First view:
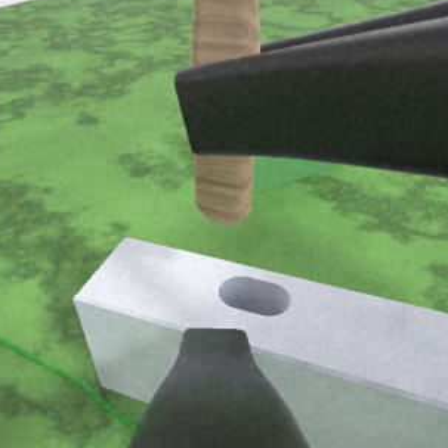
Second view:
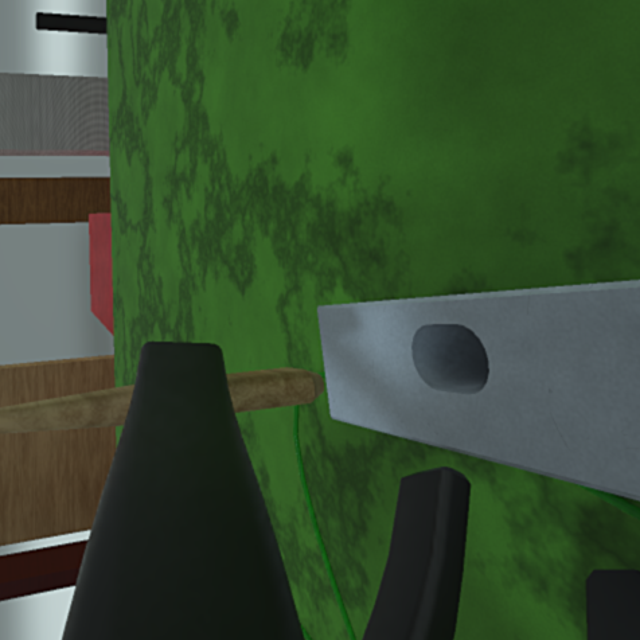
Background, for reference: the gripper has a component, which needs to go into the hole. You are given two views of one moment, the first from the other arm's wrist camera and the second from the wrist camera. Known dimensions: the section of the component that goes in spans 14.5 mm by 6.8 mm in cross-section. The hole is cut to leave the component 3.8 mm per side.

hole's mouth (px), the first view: (254,295)
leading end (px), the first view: (222,219)
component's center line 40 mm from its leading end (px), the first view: (225,50)
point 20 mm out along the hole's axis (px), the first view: (258,242)
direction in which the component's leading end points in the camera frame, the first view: [0.02, 0.72, 0.69]
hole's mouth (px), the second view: (447,357)
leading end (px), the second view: (313,382)
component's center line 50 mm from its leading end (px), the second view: (82,410)
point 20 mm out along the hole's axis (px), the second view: (367,367)
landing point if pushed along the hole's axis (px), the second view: (419,369)
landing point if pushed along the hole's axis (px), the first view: (221,294)
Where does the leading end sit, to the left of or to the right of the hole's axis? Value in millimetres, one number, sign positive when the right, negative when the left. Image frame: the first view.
-9.8
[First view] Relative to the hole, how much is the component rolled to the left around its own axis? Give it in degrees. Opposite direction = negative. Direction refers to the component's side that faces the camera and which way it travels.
0
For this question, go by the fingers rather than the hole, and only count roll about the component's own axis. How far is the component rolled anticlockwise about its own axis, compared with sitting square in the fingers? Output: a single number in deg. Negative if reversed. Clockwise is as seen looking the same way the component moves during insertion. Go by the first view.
21
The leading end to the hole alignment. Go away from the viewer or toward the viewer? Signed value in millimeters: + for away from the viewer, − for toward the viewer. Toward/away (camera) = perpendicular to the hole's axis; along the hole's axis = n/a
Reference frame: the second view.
-9.6
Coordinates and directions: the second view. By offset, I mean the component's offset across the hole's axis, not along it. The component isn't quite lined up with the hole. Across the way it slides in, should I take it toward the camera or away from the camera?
toward
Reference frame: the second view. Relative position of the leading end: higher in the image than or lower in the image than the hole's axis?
lower
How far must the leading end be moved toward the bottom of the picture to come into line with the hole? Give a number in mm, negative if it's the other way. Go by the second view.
-1.8
